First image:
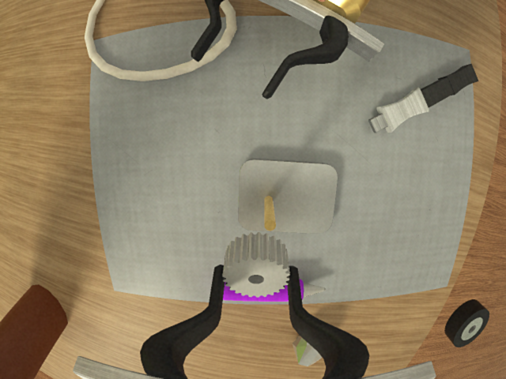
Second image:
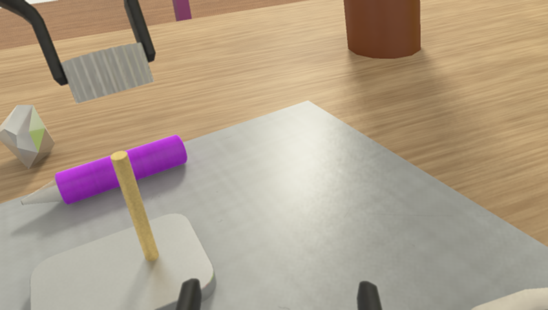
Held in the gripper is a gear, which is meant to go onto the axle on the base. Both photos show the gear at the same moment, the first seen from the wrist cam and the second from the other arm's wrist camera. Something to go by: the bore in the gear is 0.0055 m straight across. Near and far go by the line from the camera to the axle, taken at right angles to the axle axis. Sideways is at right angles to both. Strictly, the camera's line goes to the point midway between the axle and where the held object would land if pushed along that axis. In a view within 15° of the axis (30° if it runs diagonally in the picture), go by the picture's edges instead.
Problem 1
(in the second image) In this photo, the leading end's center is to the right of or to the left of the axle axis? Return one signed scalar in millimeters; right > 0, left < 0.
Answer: +4.8
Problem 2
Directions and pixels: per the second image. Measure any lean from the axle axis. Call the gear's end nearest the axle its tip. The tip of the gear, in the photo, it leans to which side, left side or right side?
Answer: right
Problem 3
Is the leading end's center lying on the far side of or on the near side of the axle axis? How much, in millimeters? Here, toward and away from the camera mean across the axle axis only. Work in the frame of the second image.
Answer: far side, 5.8 mm
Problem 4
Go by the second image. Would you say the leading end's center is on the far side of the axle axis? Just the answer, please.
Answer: yes
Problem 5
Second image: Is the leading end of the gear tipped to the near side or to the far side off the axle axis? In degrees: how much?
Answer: near side, 21.3°
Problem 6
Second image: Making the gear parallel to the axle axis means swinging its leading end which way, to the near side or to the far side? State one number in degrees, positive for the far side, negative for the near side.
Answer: +21.3
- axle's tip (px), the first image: (270, 225)
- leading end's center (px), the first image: (256, 254)
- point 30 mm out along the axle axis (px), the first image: (271, 256)
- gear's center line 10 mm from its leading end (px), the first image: (256, 275)
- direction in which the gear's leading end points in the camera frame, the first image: [0.02, -0.55, 0.84]
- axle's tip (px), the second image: (118, 155)
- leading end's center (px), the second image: (116, 92)
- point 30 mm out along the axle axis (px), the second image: (88, 63)
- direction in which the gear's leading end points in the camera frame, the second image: [0.26, 0.93, 0.25]
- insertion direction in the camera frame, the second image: [0.07, 0.83, 0.55]
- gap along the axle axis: 17.9 mm
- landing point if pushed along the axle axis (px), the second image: (131, 142)
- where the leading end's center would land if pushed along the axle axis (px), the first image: (257, 236)
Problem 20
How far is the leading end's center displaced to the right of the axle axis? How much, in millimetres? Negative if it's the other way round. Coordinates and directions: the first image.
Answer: -5.4
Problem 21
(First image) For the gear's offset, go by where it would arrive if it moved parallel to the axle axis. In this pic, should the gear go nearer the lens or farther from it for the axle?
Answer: Nearer
